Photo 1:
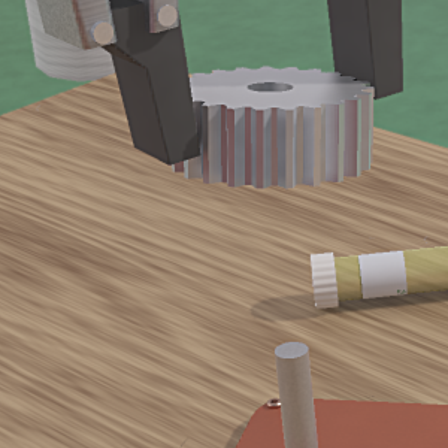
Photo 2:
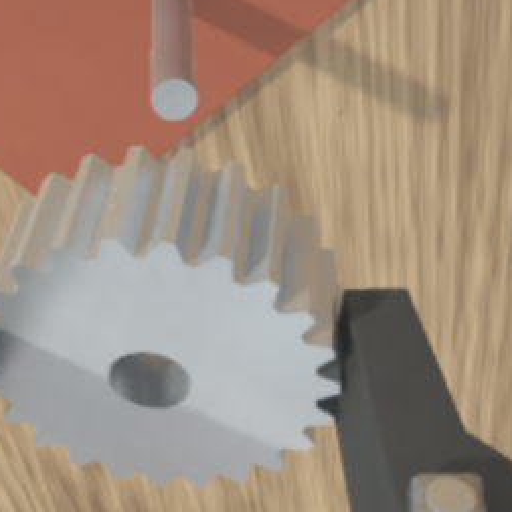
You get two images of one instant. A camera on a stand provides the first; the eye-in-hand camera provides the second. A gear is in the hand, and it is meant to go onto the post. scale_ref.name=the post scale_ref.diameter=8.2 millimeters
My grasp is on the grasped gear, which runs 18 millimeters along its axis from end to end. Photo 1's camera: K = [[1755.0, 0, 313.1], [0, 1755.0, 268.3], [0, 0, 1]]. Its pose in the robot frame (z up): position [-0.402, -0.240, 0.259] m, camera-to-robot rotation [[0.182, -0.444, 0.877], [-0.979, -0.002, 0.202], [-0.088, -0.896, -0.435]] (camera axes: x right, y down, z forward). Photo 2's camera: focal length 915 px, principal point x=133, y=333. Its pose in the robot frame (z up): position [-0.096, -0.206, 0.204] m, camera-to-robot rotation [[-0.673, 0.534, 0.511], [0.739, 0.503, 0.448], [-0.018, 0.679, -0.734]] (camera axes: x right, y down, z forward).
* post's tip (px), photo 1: x=291, y=350
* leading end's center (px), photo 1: x=270, y=162
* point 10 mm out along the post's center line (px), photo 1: x=287, y=313
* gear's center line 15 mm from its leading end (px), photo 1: x=270, y=98
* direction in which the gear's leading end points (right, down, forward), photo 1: [0.00, 0.95, 0.31]
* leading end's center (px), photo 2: x=169, y=286
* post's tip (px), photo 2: x=174, y=100
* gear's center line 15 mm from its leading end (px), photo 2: x=153, y=365
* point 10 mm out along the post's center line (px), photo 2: x=174, y=129
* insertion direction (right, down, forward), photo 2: [0.02, -0.68, 0.73]
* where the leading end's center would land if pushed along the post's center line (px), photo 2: x=166, y=114
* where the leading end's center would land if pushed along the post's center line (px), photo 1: x=289, y=344
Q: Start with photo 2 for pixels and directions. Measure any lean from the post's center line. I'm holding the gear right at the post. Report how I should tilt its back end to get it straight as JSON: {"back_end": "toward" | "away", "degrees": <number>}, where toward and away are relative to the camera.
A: {"back_end": "toward", "degrees": 4}
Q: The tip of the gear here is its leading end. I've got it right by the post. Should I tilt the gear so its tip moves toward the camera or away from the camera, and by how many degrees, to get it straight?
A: Tip away from the camera, 4°
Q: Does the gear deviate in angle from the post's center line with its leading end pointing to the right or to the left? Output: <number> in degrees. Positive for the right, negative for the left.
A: 9
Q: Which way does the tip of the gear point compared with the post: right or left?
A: Right
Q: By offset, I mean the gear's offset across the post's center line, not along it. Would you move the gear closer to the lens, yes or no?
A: Yes
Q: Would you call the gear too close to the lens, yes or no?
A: No
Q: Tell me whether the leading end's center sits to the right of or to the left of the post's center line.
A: left
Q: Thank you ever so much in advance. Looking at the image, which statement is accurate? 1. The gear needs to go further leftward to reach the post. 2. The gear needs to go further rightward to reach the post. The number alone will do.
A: 2
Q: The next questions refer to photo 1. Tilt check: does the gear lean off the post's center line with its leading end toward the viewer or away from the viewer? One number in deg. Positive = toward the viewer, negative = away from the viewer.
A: 8
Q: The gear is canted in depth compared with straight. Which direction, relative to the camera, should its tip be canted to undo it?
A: Away from the camera
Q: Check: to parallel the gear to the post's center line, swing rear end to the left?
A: yes
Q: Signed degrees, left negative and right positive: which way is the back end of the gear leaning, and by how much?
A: +6°
